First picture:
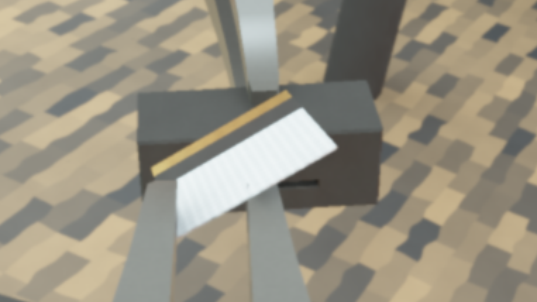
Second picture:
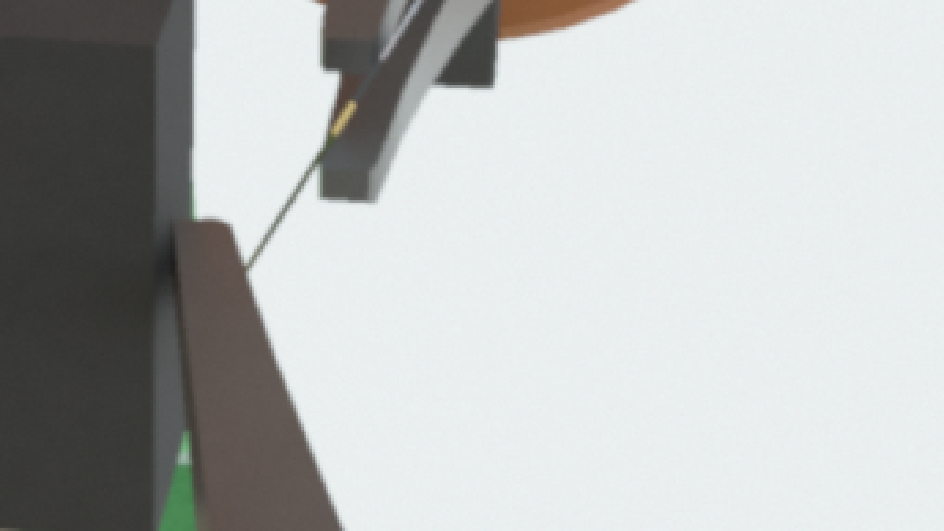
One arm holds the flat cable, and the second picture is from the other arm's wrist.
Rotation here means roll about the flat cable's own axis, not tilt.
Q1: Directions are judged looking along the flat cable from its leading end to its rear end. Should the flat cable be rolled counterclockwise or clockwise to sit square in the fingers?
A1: Counterclockwise
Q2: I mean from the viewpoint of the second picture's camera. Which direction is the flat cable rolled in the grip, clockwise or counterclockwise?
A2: Clockwise
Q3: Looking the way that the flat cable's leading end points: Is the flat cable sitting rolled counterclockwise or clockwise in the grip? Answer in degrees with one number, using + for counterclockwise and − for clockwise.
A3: 29
